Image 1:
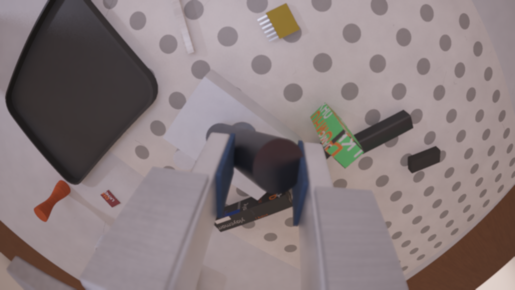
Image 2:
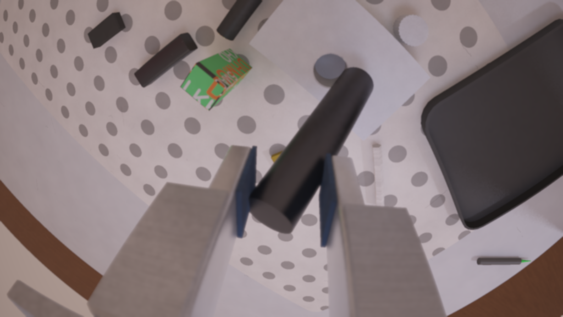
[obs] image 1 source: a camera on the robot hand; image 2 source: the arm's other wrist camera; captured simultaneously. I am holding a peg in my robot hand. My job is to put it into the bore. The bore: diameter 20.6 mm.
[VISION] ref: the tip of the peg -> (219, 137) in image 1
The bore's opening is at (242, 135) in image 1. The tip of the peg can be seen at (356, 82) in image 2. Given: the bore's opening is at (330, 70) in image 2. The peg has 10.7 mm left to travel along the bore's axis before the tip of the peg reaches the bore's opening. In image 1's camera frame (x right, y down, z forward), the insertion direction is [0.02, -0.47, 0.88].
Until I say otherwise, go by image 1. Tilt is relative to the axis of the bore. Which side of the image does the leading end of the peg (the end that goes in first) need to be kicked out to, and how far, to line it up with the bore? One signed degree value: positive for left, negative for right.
-17°
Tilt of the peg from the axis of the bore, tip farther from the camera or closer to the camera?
Farther
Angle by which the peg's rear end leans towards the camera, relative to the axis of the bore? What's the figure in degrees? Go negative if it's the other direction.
25
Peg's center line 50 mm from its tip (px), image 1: (242, 148)
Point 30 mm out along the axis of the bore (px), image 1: (239, 156)
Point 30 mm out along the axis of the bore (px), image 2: (331, 83)
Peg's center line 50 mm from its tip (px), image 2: (320, 139)
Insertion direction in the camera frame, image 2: [0.16, -0.49, 0.86]
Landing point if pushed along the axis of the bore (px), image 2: (354, 78)
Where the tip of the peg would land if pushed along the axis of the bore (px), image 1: (222, 130)
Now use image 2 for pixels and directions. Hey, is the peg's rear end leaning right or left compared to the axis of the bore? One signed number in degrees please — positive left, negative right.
22
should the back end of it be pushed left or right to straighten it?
right
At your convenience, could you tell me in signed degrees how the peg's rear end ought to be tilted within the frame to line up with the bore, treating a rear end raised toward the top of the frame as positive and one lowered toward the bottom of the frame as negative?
+19°
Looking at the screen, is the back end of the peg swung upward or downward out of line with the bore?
downward
